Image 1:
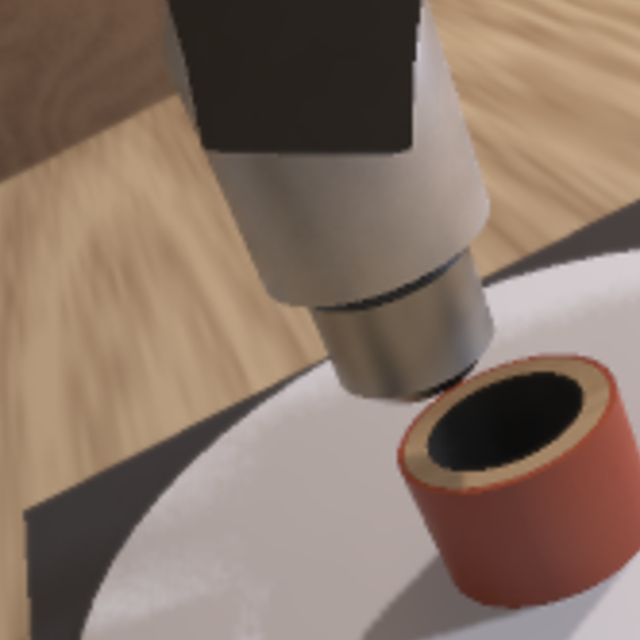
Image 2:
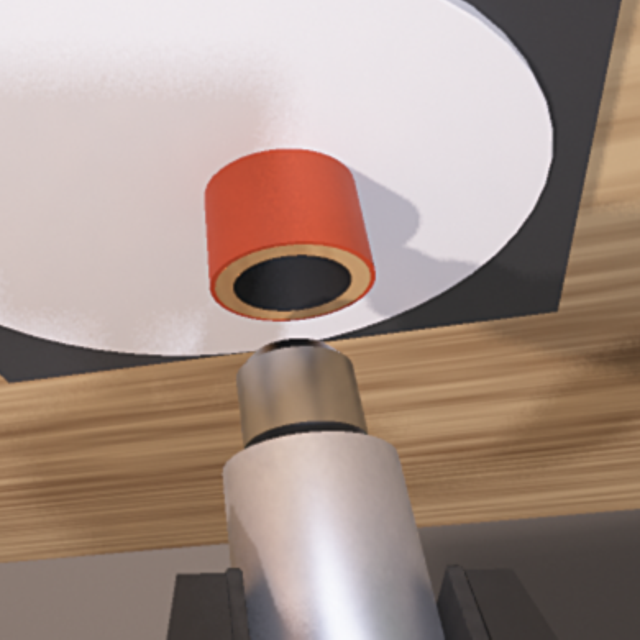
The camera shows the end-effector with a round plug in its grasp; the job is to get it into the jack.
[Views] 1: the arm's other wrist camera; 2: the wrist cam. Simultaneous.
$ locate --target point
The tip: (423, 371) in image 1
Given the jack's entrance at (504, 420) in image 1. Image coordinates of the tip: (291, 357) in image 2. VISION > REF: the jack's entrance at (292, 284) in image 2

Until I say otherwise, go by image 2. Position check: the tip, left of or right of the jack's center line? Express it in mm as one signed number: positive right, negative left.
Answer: -1.5
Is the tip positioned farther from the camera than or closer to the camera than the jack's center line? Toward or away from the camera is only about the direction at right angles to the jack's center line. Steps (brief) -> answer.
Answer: Image 2: tip at (291, 357), jack at (292, 284)
Image 1: tip at (423, 371), jack at (504, 420)
Let g be the gap along the axis, d the offset away from image 2's camera, and s the offset to the right in image 2
s ≈ -1.5 mm
In image 2 it looks 9.5 mm out along the axis: 0.89 g + 0.45 d = 9.5
In image 1 it looks -5.5 mm across the axis (right is positive): -1.0 d + 0.05 s = -5.5
Solving: g = 7.9 mm, d = 5.4 mm
=> Farther
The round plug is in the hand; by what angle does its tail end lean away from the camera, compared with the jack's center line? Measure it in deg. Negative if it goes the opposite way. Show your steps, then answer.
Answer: If it were straight, the round plug would be seen about 68° from end-on
It's seen about 65° from end-on
Its tail end leans 68 - 65 = 3° closer to the camera, so its tip points farther from the camera
=> -3
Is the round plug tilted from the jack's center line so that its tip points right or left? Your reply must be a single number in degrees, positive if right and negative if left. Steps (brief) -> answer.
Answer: Tip at (291, 357)
20 mm back along its center line: (319, 521)
If it were straight, that would be at (313, 524)
The difference has a component of 5.7 px right
At about 8.49 px/mm, that's 5.7 / 8.49 = 0.7 mm
Its tail end leans asin(0.7 / 20) = 2° that way, so its tip points left
=> -2
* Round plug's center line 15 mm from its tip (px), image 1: (371, 232)
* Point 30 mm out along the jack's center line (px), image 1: (389, 138)
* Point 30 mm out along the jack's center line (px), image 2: (327, 533)
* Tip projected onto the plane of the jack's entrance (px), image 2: (284, 303)
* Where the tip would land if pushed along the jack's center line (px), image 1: (451, 436)
